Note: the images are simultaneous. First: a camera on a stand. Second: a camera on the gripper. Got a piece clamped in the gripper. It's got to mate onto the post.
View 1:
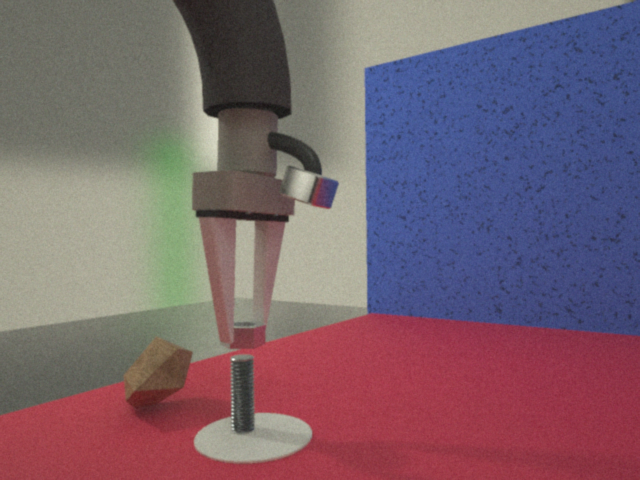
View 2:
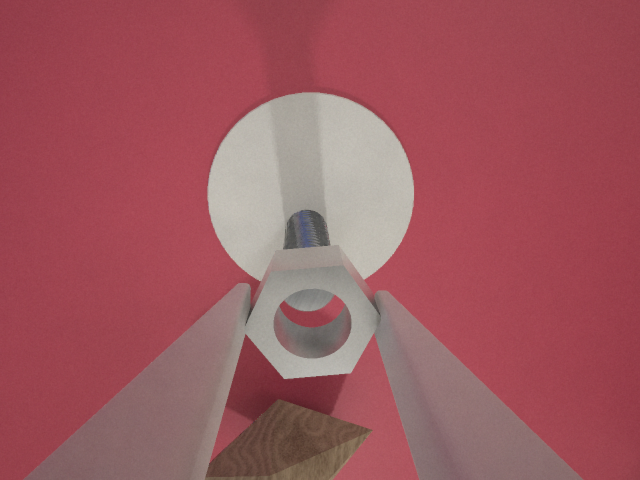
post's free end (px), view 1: (242, 356)
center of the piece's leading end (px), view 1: (242, 344)
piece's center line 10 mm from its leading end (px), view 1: (243, 332)
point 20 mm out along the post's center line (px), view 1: (241, 332)
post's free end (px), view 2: (307, 286)
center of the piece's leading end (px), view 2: (311, 297)
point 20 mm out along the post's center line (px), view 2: (308, 318)
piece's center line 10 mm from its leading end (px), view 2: (312, 312)
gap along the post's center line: 10.7 mm
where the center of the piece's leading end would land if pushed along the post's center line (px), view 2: (311, 281)
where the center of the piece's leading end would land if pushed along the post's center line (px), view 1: (243, 357)

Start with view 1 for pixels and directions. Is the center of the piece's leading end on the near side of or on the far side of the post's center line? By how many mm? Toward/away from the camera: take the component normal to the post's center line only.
2.0 mm to the near side
